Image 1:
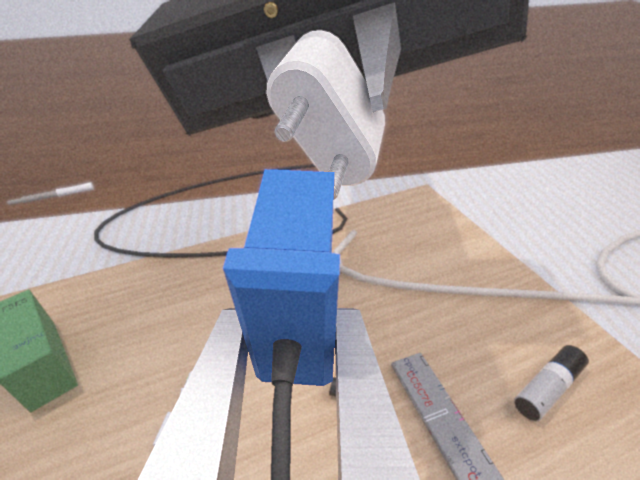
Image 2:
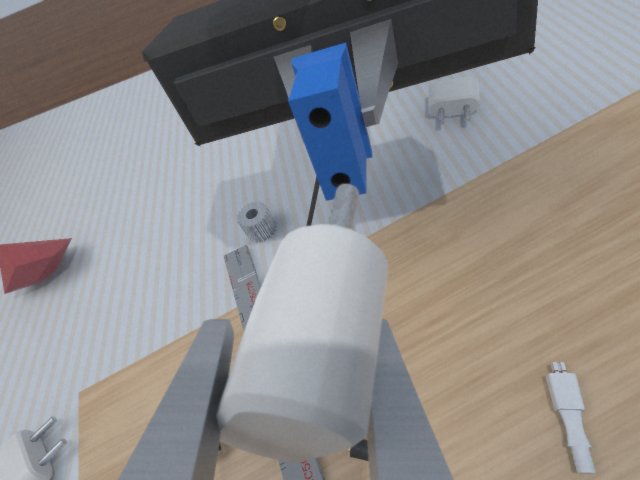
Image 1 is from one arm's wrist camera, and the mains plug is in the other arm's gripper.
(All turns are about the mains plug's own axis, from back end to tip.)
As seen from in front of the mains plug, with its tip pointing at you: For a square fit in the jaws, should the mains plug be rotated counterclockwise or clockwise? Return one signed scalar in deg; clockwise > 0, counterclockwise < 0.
19.3
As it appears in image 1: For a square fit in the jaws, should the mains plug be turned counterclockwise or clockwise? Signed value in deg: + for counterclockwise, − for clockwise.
-19.3
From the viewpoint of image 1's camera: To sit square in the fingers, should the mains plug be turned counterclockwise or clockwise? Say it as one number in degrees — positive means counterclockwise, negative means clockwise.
-19.3
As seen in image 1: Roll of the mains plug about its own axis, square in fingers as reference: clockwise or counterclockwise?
Counterclockwise
